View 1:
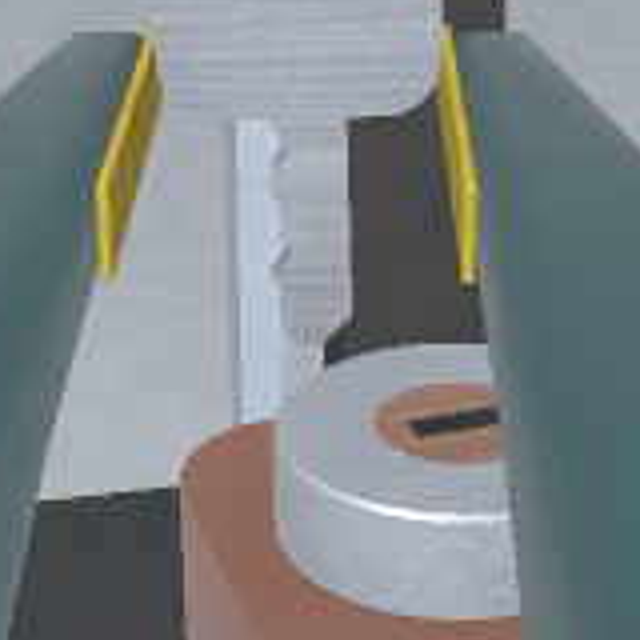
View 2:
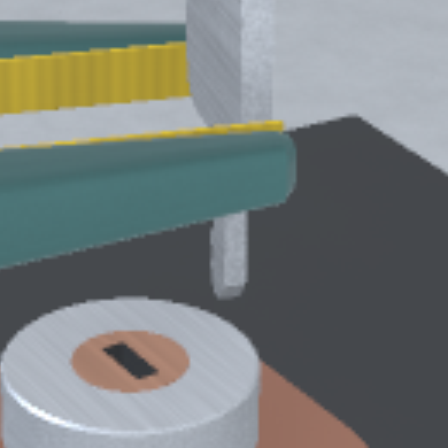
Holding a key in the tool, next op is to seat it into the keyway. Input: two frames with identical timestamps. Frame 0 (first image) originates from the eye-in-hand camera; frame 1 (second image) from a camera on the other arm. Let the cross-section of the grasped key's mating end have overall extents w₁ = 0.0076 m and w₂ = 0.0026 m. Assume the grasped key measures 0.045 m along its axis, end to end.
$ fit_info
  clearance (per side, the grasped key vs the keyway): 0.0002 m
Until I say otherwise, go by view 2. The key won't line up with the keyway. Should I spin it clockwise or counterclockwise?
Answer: Spin it 19° counterclockwise.
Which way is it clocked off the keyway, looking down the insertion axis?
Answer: Clockwise
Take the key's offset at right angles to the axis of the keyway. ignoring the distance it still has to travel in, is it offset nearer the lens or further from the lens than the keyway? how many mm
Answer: further from the lens, 16 mm
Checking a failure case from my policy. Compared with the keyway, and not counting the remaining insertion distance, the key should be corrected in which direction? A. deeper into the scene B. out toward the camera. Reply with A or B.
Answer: B
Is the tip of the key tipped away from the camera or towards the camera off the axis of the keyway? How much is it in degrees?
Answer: 1° towards
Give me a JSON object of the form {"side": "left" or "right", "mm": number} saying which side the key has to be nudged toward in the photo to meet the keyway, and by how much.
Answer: {"side": "left", "mm": 11}
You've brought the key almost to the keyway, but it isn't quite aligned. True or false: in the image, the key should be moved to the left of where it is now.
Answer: True
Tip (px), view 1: (309, 339)
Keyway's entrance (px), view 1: (459, 422)
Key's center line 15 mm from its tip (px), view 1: (303, 180)
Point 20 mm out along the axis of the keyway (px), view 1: (464, 192)
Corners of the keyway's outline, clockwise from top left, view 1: (405, 421), (498, 405), (512, 422), (418, 438)
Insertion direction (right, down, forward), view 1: [0.00, 0.97, 0.23]
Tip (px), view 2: (226, 293)
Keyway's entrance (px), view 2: (130, 360)
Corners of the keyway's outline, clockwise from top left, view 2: (100, 349), (123, 341), (160, 372), (137, 380)
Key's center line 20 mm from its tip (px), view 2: (227, 142)
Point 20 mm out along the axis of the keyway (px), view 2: (130, 205)
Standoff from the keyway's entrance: 0 mm
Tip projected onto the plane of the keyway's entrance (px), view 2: (226, 294)
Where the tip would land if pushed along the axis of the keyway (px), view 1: (309, 341)
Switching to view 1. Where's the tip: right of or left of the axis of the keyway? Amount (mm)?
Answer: 13 mm left
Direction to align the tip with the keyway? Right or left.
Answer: Right
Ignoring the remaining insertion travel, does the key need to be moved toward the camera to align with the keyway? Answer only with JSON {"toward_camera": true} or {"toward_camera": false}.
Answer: {"toward_camera": true}
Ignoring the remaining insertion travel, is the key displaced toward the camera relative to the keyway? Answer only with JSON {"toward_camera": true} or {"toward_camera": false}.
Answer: {"toward_camera": false}
